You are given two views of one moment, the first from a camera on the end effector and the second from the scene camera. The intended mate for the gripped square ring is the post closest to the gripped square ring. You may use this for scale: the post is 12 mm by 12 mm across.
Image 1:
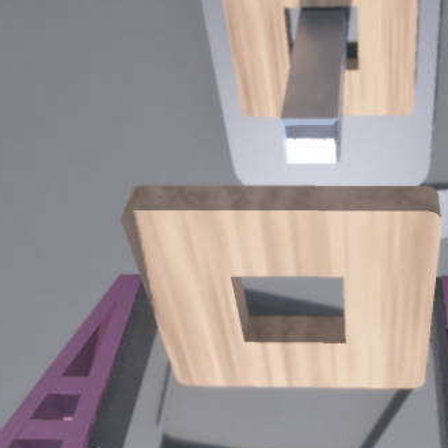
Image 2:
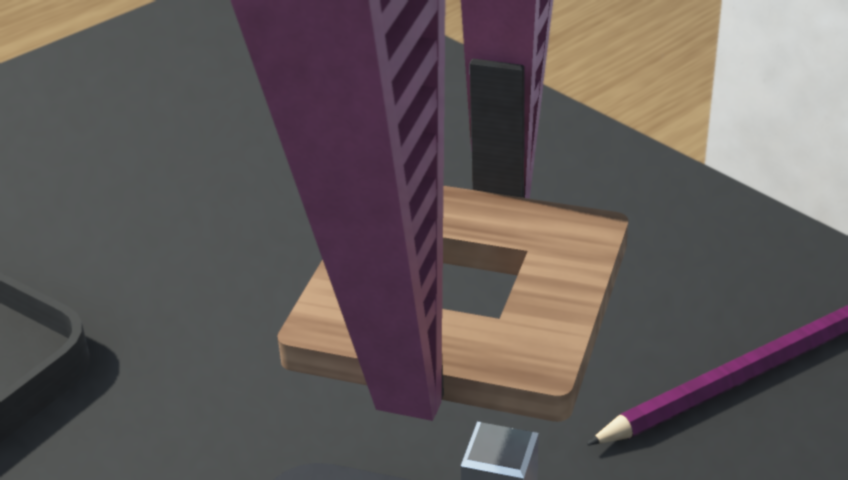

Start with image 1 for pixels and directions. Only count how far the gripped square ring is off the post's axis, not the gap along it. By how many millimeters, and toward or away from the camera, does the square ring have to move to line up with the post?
7.3 mm toward the camera.
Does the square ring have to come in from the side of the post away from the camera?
Yes
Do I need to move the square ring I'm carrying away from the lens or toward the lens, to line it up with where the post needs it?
I need to move it toward the lens.
